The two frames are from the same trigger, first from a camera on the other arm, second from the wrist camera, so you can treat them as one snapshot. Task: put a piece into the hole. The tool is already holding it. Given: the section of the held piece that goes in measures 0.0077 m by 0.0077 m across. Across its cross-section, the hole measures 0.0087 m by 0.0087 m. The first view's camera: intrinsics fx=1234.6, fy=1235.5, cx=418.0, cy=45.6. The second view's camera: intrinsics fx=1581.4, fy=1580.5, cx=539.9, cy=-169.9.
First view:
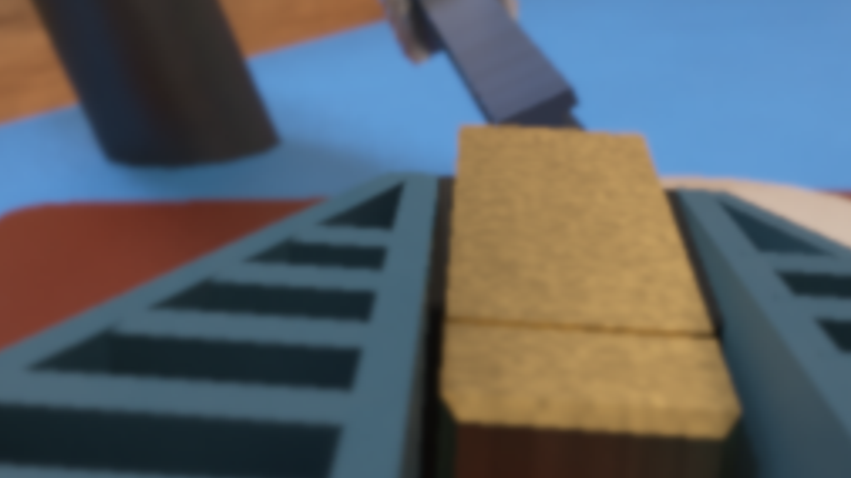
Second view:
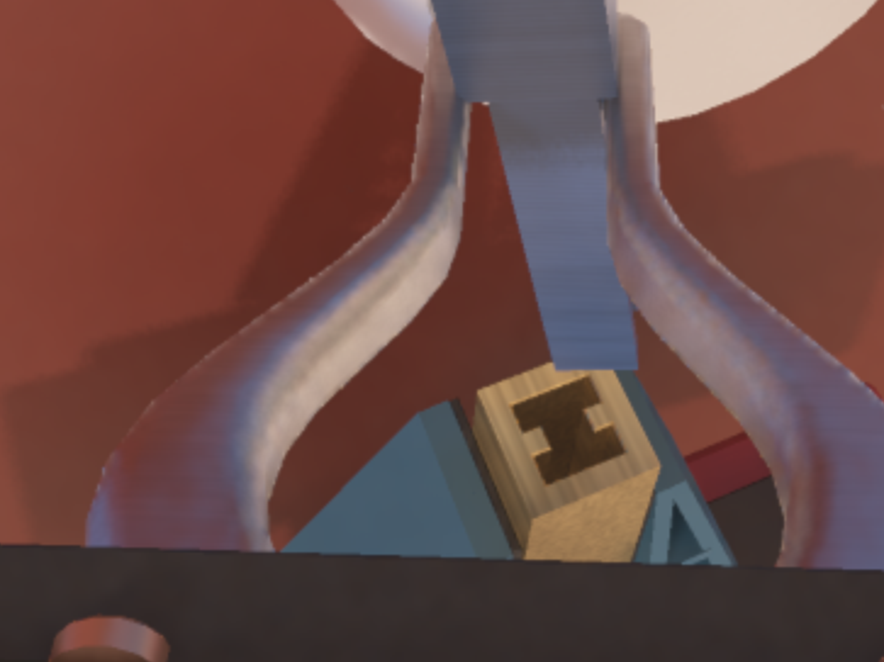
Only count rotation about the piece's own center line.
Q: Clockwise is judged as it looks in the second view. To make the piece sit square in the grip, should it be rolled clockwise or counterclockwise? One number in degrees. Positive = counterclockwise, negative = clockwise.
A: 0
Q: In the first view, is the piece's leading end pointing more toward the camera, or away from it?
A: toward
